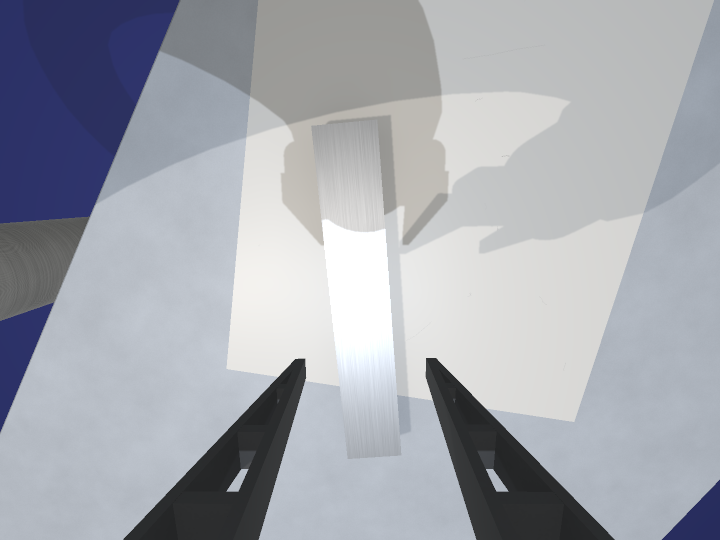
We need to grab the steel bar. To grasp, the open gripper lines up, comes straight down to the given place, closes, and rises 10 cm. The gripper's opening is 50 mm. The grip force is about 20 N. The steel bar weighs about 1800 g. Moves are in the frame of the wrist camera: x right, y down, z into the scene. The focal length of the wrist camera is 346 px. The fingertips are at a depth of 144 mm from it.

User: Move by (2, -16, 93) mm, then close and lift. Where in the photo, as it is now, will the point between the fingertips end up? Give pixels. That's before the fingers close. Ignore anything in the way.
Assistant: (365, 305)

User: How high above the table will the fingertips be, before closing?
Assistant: 27 mm

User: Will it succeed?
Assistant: No
